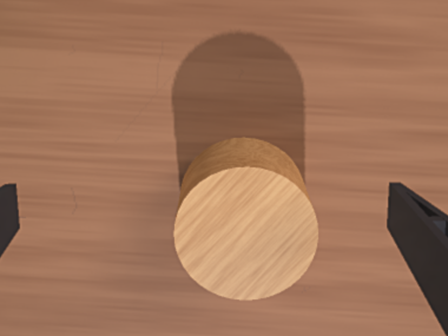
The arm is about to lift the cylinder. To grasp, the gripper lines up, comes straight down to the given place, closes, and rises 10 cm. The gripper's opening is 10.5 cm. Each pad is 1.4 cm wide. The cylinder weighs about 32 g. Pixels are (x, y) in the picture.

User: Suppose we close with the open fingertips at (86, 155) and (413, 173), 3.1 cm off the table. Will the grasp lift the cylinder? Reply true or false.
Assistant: false
